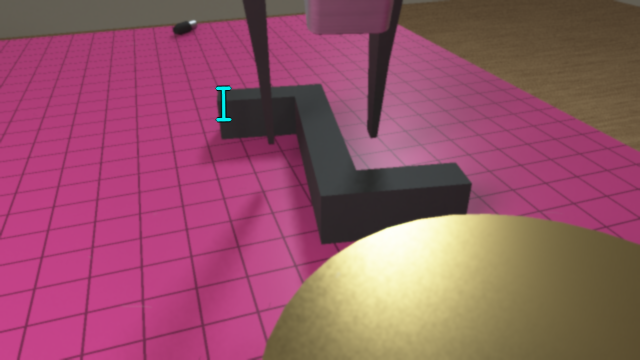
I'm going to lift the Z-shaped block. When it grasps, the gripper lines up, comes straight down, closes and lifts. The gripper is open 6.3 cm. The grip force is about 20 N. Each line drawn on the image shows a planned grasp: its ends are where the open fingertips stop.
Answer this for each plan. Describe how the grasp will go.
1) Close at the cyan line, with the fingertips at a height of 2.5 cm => It's held firmly, and lifts cleanly.
